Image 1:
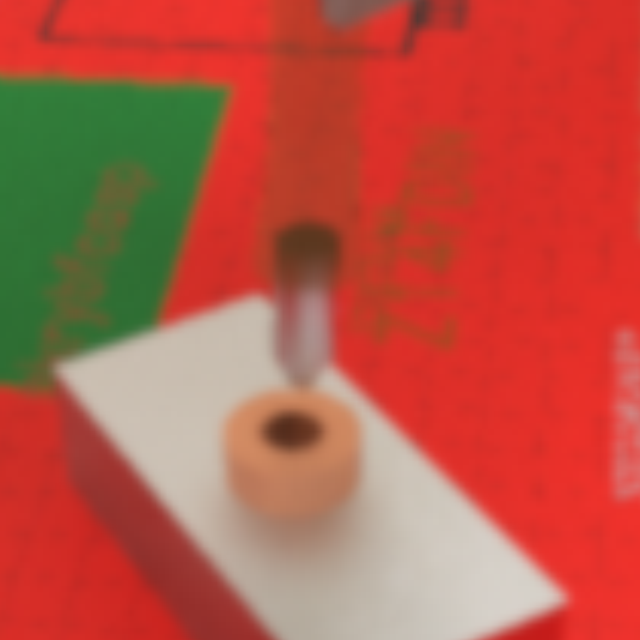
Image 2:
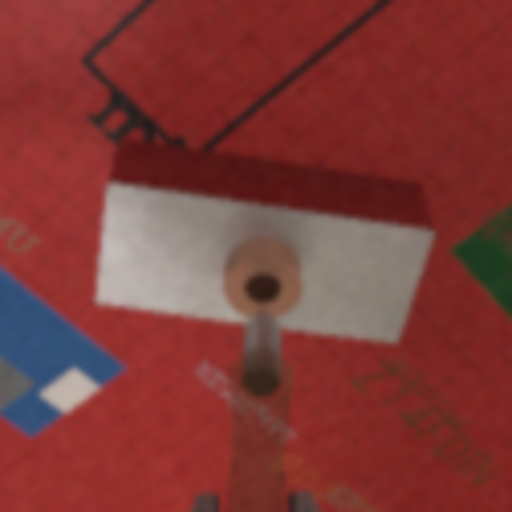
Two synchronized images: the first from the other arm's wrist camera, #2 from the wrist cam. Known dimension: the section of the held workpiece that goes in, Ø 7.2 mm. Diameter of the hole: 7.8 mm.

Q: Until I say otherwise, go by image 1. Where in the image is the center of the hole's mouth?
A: (292, 430)
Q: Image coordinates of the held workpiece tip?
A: (301, 379)
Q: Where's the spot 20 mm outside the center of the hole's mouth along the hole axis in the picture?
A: (289, 292)
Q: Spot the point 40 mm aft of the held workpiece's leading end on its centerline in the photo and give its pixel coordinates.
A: (317, 72)
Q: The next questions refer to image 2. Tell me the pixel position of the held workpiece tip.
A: (263, 315)
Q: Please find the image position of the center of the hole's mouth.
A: (263, 288)
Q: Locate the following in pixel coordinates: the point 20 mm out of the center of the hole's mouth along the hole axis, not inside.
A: (264, 351)
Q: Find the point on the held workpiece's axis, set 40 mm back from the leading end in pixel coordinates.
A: (258, 467)
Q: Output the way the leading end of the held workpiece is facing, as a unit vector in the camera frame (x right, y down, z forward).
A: [0.04, -0.57, 0.82]
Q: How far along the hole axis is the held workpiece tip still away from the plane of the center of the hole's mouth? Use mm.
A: 6.9 mm
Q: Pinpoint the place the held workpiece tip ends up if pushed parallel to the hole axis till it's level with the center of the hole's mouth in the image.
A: (262, 294)
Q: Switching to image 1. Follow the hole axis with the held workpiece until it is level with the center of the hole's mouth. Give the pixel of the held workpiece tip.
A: (301, 425)
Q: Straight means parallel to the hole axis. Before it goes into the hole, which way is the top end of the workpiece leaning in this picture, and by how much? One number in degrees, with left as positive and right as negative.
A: -3°
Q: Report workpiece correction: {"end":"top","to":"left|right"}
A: {"end":"top","to":"left"}
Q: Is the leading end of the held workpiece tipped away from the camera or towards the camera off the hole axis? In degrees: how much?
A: 0°
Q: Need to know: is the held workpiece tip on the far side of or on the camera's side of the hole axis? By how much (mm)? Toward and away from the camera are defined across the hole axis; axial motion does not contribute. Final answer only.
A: far side, 0.9 mm
